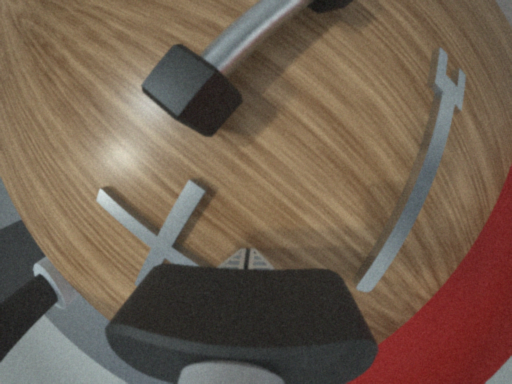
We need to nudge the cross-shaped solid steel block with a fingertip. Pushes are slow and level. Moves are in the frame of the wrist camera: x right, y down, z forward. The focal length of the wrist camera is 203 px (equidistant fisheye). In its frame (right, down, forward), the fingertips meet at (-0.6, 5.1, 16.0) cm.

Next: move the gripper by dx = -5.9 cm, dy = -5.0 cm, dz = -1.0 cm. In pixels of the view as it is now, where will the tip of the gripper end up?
(172, 193)

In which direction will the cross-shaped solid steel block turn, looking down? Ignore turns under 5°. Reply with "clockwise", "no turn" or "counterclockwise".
counterclockwise

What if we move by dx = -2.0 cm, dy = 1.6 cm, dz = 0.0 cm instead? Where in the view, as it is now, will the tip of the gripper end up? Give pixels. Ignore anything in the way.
(224, 271)

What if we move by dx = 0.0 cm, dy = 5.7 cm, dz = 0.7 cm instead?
(249, 308)

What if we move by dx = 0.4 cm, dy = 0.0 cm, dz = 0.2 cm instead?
(253, 253)
